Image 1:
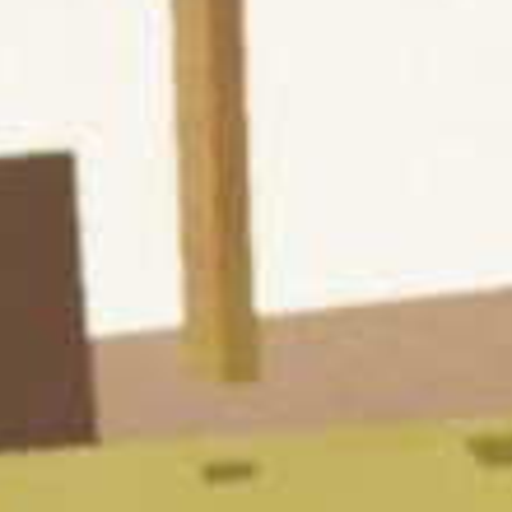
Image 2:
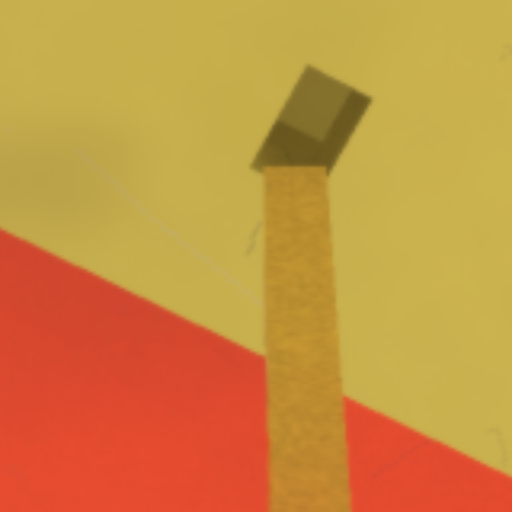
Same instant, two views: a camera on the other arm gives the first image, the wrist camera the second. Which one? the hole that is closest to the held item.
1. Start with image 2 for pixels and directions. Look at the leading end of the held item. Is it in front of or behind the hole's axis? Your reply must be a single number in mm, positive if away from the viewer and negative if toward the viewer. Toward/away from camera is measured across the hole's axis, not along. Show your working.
Image 2: tip at (294, 218), hole at (310, 133)
Image 1: tip at (221, 379), hole at (230, 471)
Let g be the gap along the axis, d the offset away from image 2's camera, and s the offset to the right in image 2
s ≈ -1.7 mm
In image 2 it looks 5.7 mm out along the axis: 0.36 g + 0.93 d + 0.01 s = 5.7
In image 1 it looks 9.4 mm out along the axis: 0.98 g + 0.18 d - 0.13 s = 9.4
Solving: g = 8.9 mm, d = 2.7 mm
Answer: 2.7
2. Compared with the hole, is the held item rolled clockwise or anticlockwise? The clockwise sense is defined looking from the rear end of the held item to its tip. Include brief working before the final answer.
Across its tip, its midline runs from (263, 218) to (325, 218)
Matched to the hole, that would run from (267, 204) to (321, 232)
So it's rolled about 28° anticlockwise
Answer: Anticlockwise
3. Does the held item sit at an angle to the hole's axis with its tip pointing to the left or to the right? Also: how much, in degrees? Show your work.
Tip at (294, 218)
30 mm back along its center line: (302, 402)
If it were straight, that would be at (308, 409)
The difference has a component of 5.6 px to the left
At about 16.1 px/mm, that's 5.6 / 16.1 = 0.3 mm
Its rear end leans asin(0.3 / 30) = 1° that way, so its tip points to the right
Answer: 1° right
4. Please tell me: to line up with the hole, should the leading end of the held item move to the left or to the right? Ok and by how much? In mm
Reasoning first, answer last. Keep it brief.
Tip at (294, 218), hole at (310, 133)
Gap along the axis ≈ 8.9 mm
Pushed straight in, it lands at (290, 171)
Its miss has a component of 22.8 px to the left
Scale that way ≈ 13.63 px/mm
Offset = 22.8 / 13.63 = 1.7 mm
Answer: 1.7 mm right
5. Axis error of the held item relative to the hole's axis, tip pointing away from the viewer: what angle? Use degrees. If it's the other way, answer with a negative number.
1
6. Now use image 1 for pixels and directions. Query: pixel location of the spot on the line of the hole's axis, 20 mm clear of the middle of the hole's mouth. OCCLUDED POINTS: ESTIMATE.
(217, 273)
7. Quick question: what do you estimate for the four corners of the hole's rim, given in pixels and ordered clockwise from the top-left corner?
(201, 464), (254, 459), (260, 479), (204, 483)
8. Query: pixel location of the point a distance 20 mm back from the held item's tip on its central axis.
(213, 181)
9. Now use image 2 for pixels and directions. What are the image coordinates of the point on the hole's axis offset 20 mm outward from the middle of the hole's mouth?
(320, 243)
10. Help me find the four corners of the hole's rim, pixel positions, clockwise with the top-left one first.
(307, 64), (373, 98), (313, 200), (248, 167)
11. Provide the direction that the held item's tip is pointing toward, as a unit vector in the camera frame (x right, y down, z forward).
[0.00, -0.56, 0.83]
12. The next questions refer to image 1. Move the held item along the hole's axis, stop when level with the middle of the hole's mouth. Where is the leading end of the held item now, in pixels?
(227, 464)
